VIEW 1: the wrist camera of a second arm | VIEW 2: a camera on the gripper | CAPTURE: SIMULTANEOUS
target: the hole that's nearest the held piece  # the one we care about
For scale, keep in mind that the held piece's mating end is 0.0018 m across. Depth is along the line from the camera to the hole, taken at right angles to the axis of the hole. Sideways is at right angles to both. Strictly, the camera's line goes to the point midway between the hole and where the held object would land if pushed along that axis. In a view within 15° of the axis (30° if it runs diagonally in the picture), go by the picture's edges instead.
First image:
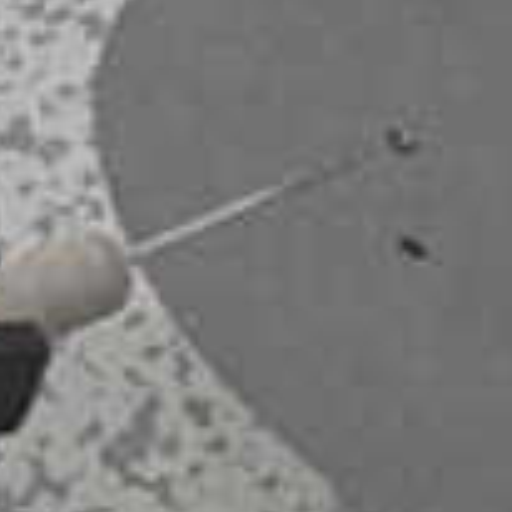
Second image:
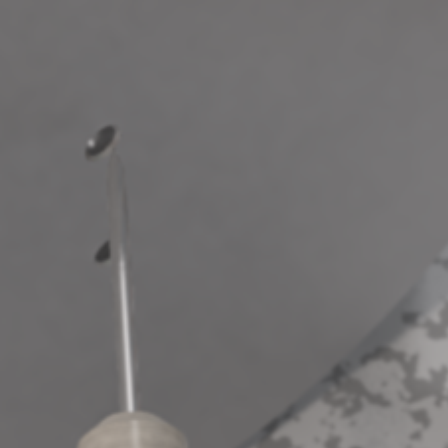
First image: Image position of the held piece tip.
(381, 145)
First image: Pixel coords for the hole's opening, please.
(401, 144)
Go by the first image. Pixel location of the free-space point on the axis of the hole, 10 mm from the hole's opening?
(356, 208)
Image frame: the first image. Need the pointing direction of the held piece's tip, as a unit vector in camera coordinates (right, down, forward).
[0.85, -0.40, 0.33]
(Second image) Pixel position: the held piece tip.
(114, 148)
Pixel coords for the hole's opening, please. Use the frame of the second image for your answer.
(103, 143)
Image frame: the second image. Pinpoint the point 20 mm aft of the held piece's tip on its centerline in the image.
(125, 329)
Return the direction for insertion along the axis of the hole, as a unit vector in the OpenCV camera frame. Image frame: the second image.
[-0.59, -0.69, 0.42]
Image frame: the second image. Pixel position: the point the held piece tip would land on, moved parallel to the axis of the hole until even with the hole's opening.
(96, 130)
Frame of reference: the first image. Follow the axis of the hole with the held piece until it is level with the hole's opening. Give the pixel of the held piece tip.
(393, 127)
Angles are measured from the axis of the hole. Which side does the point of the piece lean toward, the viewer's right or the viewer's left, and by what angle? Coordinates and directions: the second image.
The viewer's right, 31°
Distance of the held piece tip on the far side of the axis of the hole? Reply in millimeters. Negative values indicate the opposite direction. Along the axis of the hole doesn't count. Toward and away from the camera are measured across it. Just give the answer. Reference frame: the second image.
-2.4
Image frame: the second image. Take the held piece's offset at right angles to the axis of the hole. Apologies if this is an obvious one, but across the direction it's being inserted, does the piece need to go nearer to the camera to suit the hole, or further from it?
further
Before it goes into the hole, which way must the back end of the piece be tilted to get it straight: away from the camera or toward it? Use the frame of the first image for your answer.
The back end must be tilted 18° toward the camera.
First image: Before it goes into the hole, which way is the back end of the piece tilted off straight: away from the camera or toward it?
The back end is tilted 18° away from the camera.
